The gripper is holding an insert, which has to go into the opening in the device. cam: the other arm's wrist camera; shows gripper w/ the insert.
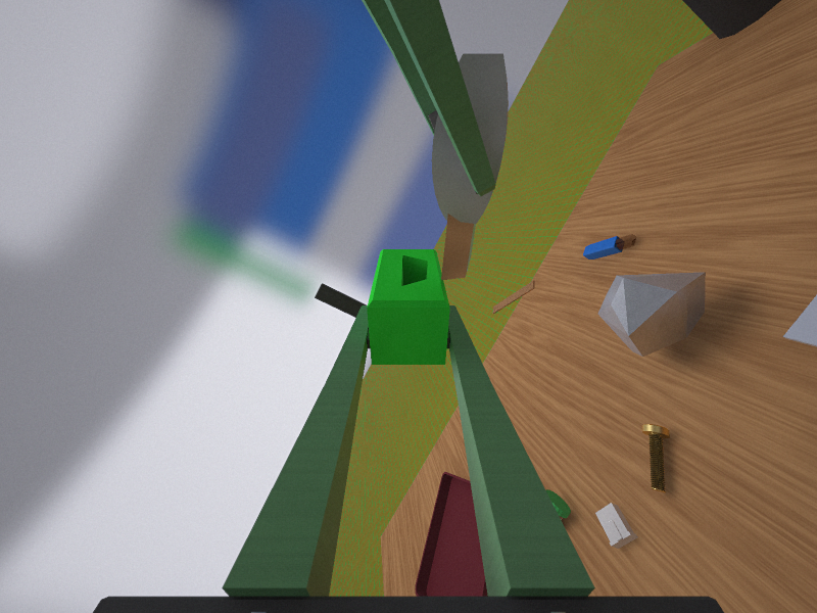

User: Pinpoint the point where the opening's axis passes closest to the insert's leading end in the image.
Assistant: (415, 267)
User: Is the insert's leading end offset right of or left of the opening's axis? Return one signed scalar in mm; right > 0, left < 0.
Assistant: 16.3
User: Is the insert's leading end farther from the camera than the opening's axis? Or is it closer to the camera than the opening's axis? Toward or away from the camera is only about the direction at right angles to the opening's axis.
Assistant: farther
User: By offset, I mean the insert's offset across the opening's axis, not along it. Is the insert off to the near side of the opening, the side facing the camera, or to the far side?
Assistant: far
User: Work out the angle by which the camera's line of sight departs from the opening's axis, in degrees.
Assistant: 66.7°
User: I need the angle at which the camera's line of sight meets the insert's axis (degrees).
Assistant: 64.1°
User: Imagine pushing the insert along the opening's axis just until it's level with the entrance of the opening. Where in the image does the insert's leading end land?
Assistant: (457, 268)
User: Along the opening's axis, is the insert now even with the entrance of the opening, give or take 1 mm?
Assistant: yes
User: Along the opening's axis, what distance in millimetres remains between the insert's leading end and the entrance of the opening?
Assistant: 0.7 mm
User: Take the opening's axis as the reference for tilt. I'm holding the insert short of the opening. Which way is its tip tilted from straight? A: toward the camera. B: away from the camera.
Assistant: B
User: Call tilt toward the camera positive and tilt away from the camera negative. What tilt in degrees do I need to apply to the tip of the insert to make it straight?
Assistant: +3.5°
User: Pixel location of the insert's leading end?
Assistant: (457, 267)
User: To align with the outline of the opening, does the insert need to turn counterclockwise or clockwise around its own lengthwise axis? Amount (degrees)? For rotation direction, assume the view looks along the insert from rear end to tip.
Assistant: counterclockwise, 16.2°
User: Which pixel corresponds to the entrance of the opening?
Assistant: (415, 268)
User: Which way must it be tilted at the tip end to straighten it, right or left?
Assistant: right
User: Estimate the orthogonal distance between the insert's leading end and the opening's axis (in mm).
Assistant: 16.4 mm
